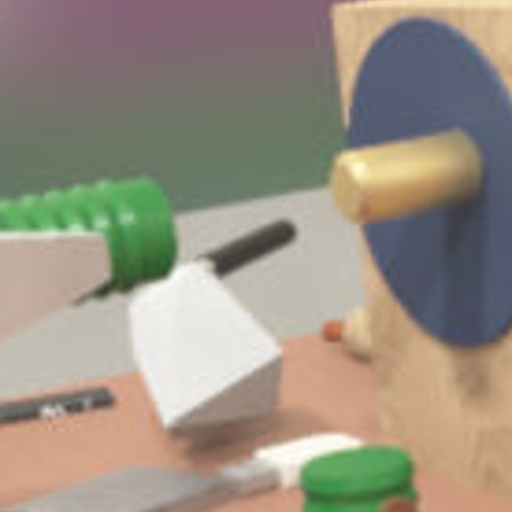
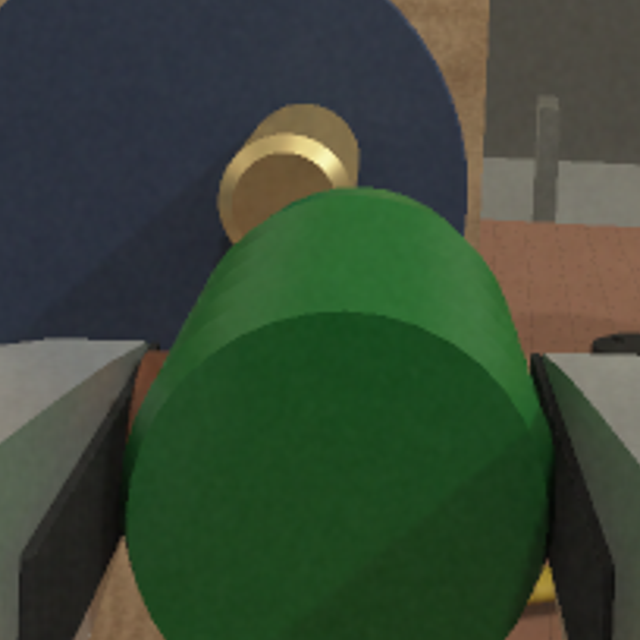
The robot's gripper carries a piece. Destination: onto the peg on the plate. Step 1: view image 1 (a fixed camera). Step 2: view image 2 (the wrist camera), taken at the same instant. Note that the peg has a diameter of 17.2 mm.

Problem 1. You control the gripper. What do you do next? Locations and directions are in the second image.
Shift the piece 10.8 mm left and 1.5 mm down in the image. Then slide it straight on.
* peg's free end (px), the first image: (345, 190)
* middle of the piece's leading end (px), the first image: (153, 230)
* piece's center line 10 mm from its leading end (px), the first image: (111, 238)
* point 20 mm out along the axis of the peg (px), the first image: (269, 206)
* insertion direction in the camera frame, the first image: [0.87, -0.17, 0.47]
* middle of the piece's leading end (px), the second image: (355, 322)
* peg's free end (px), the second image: (284, 204)
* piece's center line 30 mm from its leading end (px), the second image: (342, 476)
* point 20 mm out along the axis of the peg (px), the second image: (267, 242)
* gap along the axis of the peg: 54.3 mm
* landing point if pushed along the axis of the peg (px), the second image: (369, 191)
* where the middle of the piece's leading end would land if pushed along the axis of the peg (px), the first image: (368, 185)
